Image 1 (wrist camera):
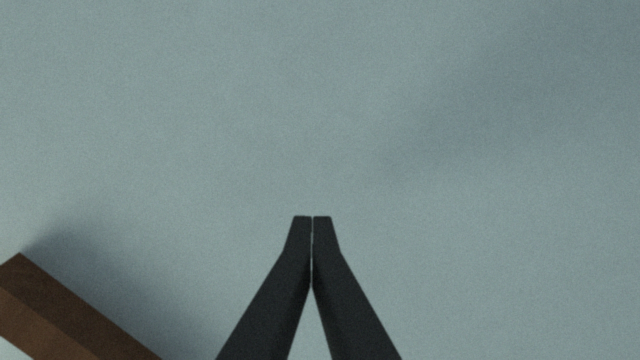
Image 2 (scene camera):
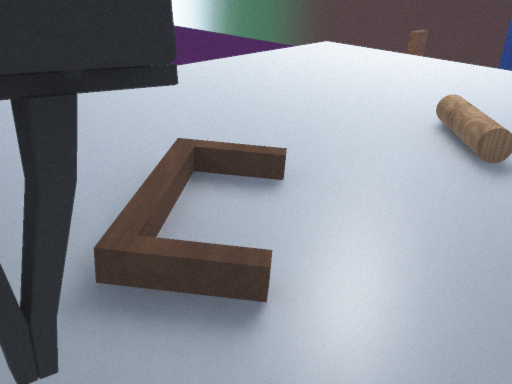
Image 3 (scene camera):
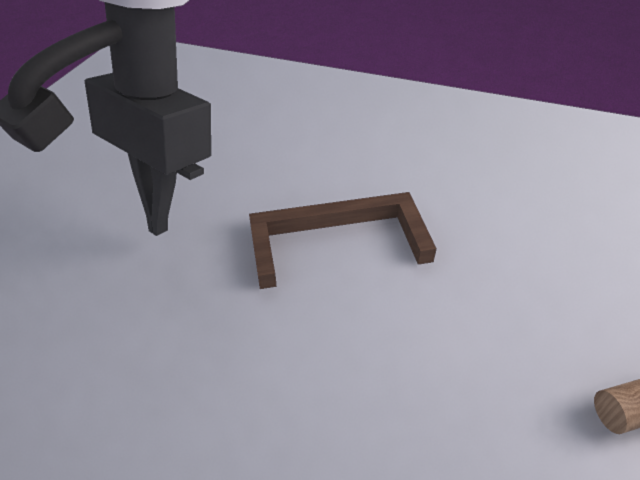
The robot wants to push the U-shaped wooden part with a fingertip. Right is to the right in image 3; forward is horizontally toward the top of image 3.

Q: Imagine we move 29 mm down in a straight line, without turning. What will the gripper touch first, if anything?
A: The table
